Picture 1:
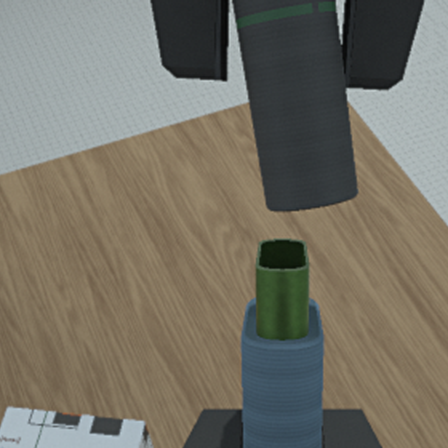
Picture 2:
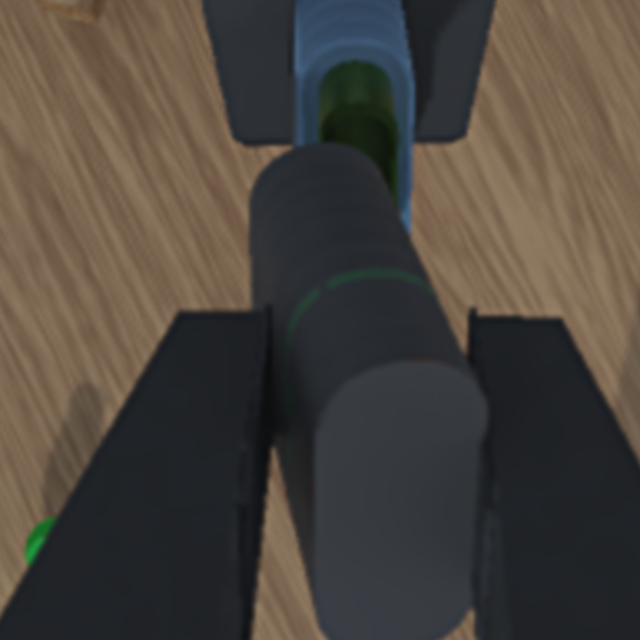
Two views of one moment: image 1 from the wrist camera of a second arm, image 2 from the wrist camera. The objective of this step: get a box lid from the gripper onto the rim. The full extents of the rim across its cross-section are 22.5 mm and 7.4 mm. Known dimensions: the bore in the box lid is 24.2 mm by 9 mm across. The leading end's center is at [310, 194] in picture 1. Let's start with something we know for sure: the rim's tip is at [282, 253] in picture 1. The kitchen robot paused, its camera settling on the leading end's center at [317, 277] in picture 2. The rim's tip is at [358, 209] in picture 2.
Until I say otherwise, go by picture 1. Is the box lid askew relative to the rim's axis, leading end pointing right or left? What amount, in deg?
right, 9 degrees
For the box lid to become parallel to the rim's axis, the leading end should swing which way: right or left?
left
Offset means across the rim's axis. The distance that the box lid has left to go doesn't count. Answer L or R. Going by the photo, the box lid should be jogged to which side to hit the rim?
L
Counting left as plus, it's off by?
-4.0 mm
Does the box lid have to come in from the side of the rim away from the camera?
Yes
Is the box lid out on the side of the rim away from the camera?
Yes
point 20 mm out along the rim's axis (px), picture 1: [282, 105]
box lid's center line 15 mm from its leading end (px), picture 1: [294, 82]
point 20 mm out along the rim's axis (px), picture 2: [367, 324]
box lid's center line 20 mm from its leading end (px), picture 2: [360, 404]
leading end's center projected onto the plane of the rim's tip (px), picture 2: [316, 233]
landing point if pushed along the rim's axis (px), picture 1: [310, 249]
